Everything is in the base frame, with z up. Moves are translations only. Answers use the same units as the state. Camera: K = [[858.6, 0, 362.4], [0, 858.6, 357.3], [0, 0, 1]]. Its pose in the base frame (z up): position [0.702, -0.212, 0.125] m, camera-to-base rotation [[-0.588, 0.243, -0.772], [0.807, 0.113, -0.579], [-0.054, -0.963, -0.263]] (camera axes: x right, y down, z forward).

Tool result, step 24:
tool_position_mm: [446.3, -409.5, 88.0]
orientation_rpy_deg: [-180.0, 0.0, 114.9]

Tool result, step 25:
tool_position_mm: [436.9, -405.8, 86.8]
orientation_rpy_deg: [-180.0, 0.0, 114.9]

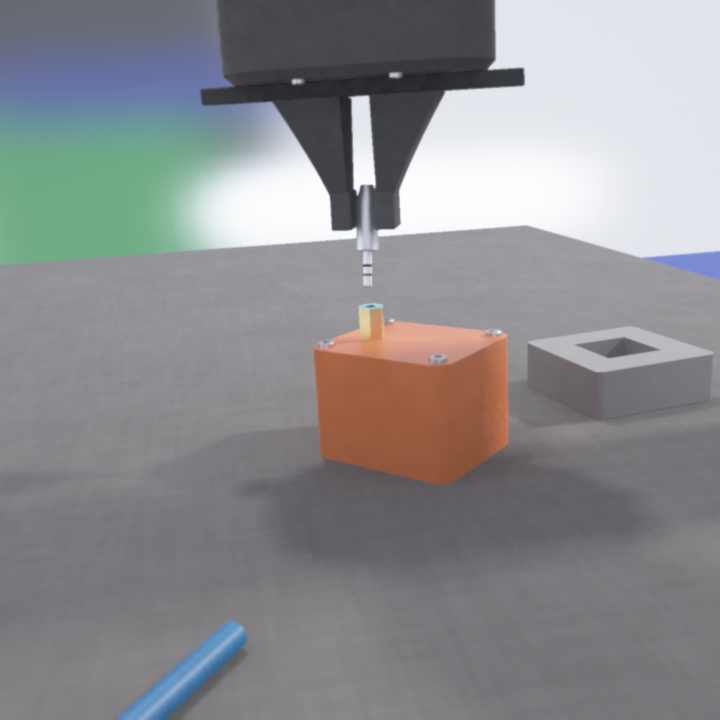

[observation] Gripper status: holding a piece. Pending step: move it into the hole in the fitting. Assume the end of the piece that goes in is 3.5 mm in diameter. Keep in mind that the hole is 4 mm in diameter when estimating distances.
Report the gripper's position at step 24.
[446.3, -409.5, 88.0]
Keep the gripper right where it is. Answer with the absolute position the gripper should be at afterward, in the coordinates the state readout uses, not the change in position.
[436.9, -405.8, 86.8]
